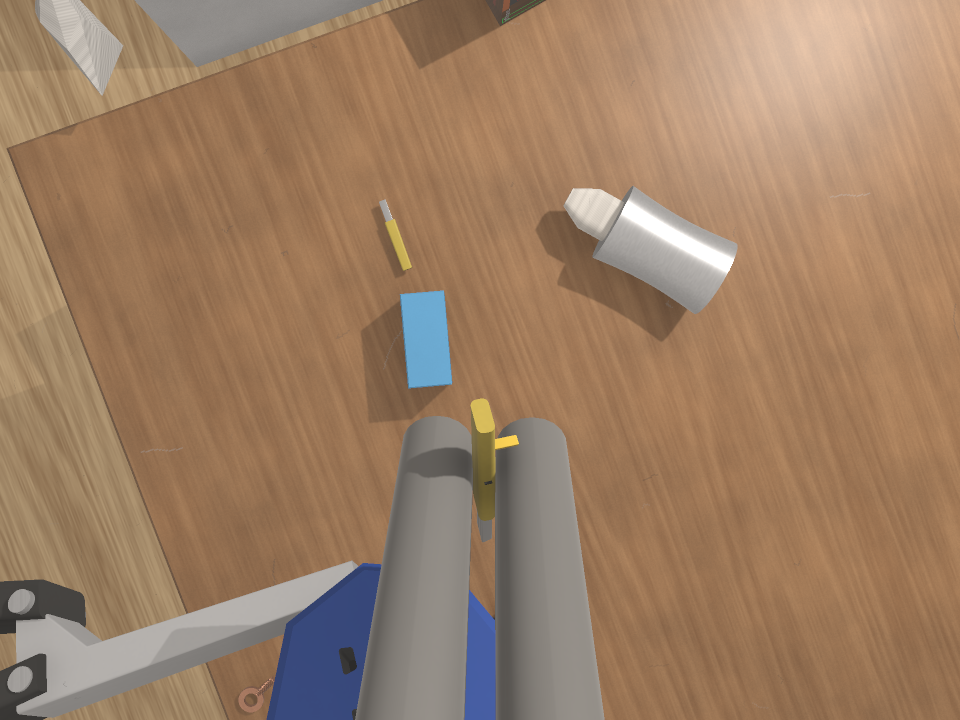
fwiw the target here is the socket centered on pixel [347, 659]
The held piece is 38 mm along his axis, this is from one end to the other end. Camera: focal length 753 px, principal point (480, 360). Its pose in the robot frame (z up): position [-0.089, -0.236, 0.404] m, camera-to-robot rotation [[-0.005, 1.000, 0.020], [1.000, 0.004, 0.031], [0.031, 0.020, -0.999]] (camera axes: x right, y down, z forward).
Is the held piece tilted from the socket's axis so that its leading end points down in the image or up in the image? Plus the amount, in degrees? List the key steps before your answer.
Leading end at (484, 531)
30 mm back along its center line: (483, 446)
If it were straight, that would be at (486, 460)
The difference has a component of 13.8 px up in the image
At about 6.69 px/mm, that's 13.8 / 6.69 = 2.1 mm
Its tail end leans asin(2.1 / 30) = 4° that way, so its leading end points down in the image
Final answer: down, 4°
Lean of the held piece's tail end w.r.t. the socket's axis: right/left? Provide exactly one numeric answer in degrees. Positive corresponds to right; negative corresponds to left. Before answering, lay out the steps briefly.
Leading end at (484, 531)
30 mm back along its center line: (483, 446)
If it were straight, that would be at (486, 460)
The difference has a component of 3.0 px left
At about 7.28 px/mm, that's 3.0 / 7.28 = 0.4 mm
Its tail end leans asin(0.4 / 30) = 1° that way, so its leading end points right
Final answer: -1
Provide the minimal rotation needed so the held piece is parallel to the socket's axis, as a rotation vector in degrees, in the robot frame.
[-1, 4, 0]
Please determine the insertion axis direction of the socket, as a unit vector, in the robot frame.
[0.54, 0.03, -0.84]
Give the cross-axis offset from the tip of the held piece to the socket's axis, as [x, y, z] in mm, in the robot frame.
[16.6, -22.8, 9.8]
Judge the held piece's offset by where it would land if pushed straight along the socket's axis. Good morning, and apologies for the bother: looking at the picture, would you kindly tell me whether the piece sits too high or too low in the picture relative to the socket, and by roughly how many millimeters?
Too high, by 19.5 mm
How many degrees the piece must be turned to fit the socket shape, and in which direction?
5° counterclockwise
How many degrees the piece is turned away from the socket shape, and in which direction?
5° clockwise
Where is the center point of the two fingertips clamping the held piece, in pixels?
(484, 460)
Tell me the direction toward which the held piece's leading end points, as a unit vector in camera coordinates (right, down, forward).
[0.01, 0.58, 0.82]
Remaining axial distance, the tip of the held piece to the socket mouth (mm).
Hard to tell from nearly end-on: probably 1 to 16 mm. A side view would help.
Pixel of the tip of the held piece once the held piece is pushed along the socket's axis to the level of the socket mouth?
(484, 543)
